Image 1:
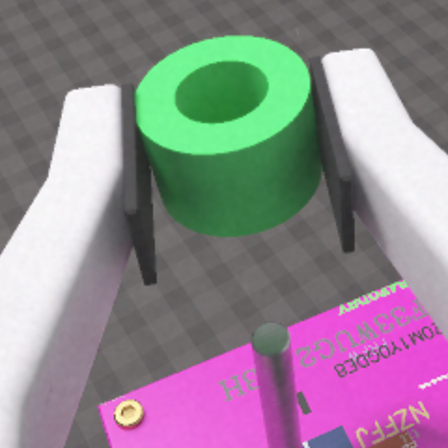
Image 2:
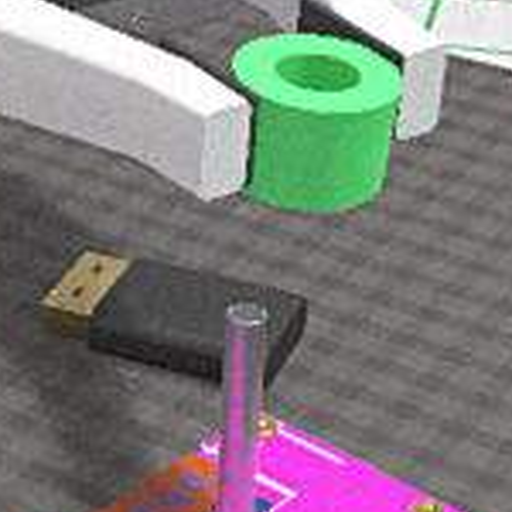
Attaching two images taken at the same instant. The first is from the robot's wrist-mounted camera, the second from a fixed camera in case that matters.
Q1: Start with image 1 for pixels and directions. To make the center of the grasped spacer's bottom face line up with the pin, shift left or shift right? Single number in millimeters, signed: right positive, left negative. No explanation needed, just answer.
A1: 1.1
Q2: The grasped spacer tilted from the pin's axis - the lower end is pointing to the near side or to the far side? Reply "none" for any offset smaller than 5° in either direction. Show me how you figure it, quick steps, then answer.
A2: If it were straight, the grasped spacer would be seen about 42° from end-on
It's seen about 45° from end-on
Its back end leans 45 - 42 = 3° to the far side, so its lower end points to the near side
So: none
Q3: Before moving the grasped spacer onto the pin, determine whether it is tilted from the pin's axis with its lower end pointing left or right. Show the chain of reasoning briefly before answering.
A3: Lower end at [241, 174]
10 mm back along its center line: [229, 126]
If it were straight, that would be at [234, 128]
The difference has a component of 4.5 px left
At about 6.98 px/mm, that's 4.5 / 6.98 = 0.6 mm
Its back end leans asin(0.6 / 10) = 3° that way, so its lower end points right
So: Right
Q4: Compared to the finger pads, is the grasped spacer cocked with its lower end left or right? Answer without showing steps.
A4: Right
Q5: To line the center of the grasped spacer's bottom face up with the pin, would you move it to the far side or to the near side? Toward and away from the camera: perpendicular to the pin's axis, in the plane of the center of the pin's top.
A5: Near side
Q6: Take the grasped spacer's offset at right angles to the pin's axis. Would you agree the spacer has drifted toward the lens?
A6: No
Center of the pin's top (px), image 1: [270, 338]
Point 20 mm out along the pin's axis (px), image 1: [261, 266]
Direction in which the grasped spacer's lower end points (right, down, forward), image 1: [0.11, 0.75, 0.65]
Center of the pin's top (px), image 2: [247, 312]
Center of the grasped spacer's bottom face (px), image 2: [299, 170]
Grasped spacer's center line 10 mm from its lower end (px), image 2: [310, 113]
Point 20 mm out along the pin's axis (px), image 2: [253, 206]
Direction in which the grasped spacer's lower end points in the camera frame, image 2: [-0.05, 0.83, 0.56]
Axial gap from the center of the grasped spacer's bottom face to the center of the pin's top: 30.5 mm
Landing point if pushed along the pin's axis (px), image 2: [287, 337]
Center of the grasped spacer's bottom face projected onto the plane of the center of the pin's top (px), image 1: [257, 291]
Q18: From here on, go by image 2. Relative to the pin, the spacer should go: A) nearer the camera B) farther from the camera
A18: B
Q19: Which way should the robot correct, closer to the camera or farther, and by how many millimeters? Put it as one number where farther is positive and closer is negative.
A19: +6.9 mm
